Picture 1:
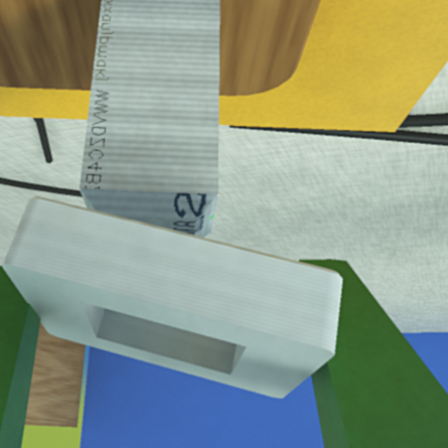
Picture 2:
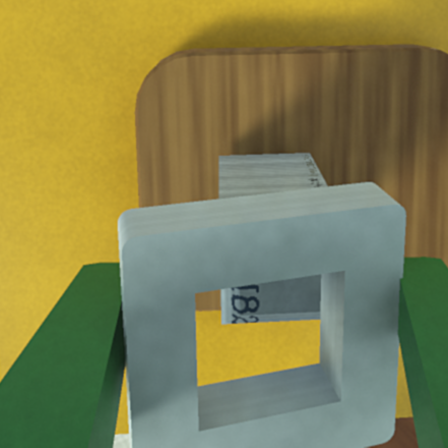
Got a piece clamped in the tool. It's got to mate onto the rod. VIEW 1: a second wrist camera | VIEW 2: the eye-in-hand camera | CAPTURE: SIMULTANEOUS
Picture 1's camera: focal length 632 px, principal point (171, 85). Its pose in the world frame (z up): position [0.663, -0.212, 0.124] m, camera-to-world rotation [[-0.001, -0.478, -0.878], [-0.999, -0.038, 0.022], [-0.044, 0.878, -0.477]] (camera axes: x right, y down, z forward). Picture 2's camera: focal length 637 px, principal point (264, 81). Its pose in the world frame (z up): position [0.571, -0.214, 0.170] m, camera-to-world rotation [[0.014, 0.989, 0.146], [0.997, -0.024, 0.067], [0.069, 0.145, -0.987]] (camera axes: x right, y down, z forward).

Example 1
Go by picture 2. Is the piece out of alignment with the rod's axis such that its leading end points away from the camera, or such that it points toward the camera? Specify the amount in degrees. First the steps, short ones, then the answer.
If it were straight, the piece would be seen about 29° from end-on
It's seen about 36° from end-on
Its back end leans 36 - 29 = 7° away from the camera, so its leading end points toward the camera
Answer: 7° toward
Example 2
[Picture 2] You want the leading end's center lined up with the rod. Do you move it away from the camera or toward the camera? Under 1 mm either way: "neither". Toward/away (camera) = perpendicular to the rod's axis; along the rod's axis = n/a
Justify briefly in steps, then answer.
Picture 2: leading end at (255, 314), rod at (281, 274)
Picture 1: leading end at (178, 278), rod at (149, 231)
Let g be the gap along the axis, d the offset away from picture 2's camera, and s the offset to the right in picture 2
s ≈ -3.3 mm
In picture 2 it looks 3.1 mm out along the axis: 0.43 g + 0.9 d + 0.05 s = 3.1
In picture 1 it looks 4.1 mm out along the axis: 0.96 g - 0.26 d + 0.05 s = 4.1
Solving: g = 4.8 mm, d = 1.3 mm
Answer: toward
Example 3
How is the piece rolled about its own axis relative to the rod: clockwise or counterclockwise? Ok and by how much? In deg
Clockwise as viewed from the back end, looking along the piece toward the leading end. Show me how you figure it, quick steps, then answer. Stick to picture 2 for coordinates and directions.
Across its leading end, its midline runs from (123, 336) to (373, 295)
Matched to the rod, that would run from (123, 336) to (373, 295)
So it's rolled about 0°
Answer: 0°
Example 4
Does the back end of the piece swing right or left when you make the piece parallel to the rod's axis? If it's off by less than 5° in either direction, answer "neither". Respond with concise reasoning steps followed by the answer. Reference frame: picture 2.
Leading end at (255, 314)
10 mm back along its center line: (286, 381)
If it were straight, that would be at (262, 376)
The difference has a component of 23.4 px right
At about 12.11 px/mm, that's 23.4 / 12.11 = 1.9 mm
Its back end leans asin(1.9 / 10) = 11° that way, so its leading end points left
Answer: left
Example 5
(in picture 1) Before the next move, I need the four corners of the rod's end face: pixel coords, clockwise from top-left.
(100, 216), (195, 220), (192, 245), (109, 241)
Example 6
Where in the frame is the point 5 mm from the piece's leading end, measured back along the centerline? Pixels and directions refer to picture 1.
(164, 332)
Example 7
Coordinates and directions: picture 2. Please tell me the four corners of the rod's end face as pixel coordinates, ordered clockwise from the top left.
(238, 235), (323, 232), (323, 311), (240, 315)
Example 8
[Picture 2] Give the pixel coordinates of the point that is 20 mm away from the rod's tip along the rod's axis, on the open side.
(307, 393)
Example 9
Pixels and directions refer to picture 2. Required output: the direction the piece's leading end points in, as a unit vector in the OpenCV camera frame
[-0.27, -0.22, 0.94]
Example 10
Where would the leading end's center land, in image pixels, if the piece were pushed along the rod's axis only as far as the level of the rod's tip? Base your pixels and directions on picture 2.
(252, 291)
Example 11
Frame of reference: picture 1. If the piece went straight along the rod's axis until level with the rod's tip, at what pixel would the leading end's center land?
(180, 228)
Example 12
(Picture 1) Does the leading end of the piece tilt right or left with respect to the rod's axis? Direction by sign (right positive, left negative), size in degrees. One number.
+12
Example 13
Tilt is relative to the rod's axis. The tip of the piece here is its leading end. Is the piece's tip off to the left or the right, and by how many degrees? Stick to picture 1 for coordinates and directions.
The right, 12°
